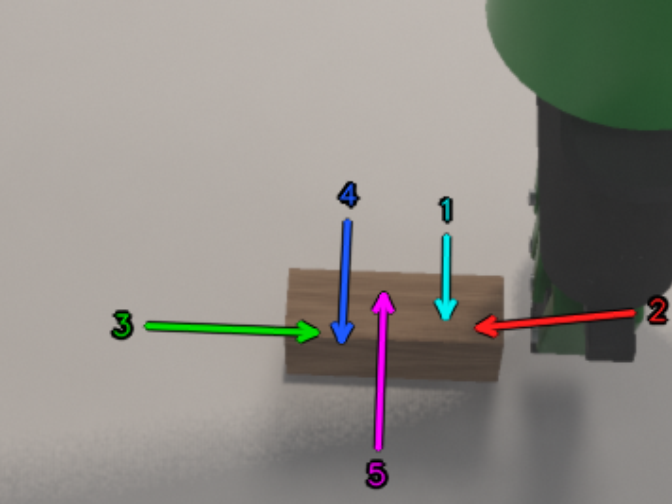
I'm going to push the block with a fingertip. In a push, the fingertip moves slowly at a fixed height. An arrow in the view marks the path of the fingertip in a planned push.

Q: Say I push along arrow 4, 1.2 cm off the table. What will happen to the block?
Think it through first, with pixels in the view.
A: The push goes from (347, 222) to (341, 340).
In the view, it goes mostly down.
The center of mass is at (393, 325).
The push's line passes left of the center of mass.
Pushing down, left of the center of mass, turns it counterclockwise.
Answer: It slides, and turns counterclockwise by about 45° (seen from above).
